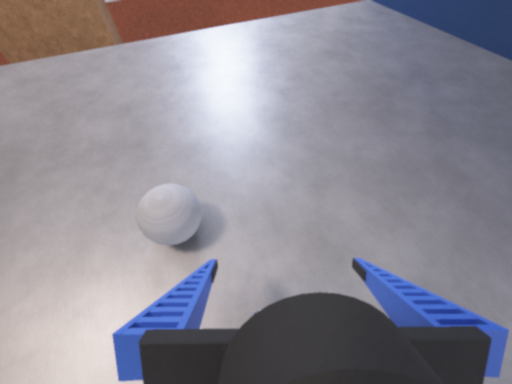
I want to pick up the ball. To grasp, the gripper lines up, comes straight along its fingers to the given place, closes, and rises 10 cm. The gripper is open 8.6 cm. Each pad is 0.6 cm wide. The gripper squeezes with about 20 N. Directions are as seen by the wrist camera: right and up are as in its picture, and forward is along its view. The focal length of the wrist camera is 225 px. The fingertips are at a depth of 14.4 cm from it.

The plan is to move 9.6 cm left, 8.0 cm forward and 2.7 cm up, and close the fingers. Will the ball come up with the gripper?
Yes

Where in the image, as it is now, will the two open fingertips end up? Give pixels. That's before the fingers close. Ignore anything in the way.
(134, 210) and (221, 210)

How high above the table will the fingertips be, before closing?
1.9 cm

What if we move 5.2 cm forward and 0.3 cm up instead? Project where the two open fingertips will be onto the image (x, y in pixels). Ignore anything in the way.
(227, 240) and (326, 239)

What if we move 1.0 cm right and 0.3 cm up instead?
(233, 259) and (367, 257)

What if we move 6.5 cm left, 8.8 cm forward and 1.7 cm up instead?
(168, 220) and (252, 219)
